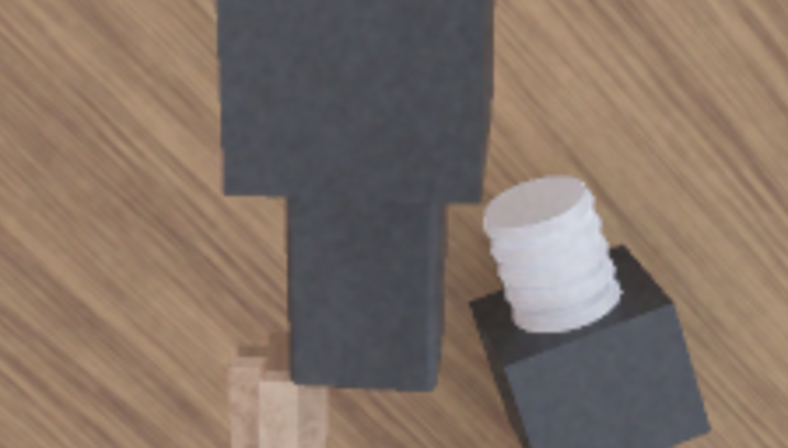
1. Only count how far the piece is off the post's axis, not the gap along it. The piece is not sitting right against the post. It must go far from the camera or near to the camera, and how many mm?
Far from the camera, by 2 mm.
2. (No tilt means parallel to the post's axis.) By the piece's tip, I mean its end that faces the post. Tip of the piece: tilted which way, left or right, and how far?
2° to the right
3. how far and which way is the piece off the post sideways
9 mm right
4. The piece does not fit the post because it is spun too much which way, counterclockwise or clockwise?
clockwise
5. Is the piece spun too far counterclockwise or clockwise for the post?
Clockwise
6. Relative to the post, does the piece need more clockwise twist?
No.
